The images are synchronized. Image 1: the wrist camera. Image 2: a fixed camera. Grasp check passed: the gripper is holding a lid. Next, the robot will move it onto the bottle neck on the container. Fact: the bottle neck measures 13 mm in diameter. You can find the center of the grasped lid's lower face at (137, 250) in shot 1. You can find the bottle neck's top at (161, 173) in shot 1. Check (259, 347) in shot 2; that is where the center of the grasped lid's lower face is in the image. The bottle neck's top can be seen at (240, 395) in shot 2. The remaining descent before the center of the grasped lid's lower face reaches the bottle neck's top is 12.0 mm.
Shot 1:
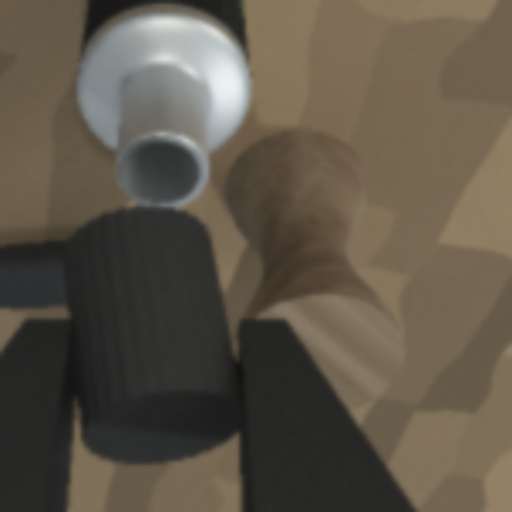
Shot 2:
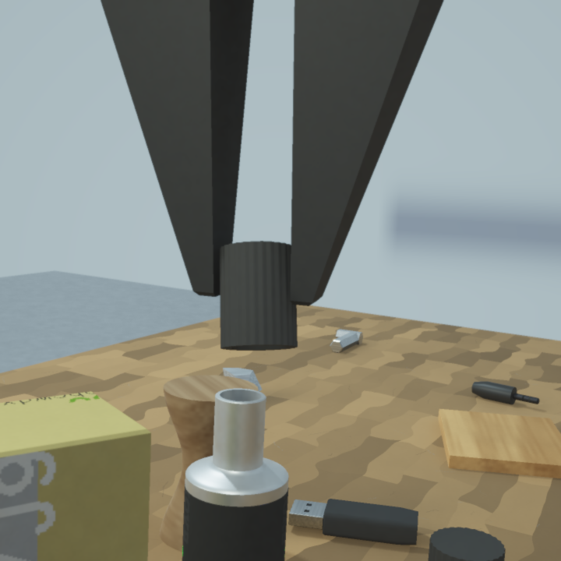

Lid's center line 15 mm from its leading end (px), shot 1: (152, 349)
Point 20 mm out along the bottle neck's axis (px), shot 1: (159, 268)
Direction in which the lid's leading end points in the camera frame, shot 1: [-0.15, -0.82, 0.56]
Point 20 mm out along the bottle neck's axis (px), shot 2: (244, 318)
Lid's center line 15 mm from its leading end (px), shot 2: (258, 290)
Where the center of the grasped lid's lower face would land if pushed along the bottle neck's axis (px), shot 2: (256, 393)
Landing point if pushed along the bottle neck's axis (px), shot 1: (140, 195)
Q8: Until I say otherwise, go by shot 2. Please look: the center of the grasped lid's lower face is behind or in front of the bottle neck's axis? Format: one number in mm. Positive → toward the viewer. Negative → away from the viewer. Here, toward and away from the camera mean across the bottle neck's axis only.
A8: -2.7
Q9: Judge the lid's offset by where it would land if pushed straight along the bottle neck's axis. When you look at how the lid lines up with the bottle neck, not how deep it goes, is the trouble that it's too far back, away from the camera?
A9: Yes
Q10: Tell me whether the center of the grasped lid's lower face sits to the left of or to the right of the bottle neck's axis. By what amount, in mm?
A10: 4.1 mm right
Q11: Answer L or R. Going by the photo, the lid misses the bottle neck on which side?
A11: R
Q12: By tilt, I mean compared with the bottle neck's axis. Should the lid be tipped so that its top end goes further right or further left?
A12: right
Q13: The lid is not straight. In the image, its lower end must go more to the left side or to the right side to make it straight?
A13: left
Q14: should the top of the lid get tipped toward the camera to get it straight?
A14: yes
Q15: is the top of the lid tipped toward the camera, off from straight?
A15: no
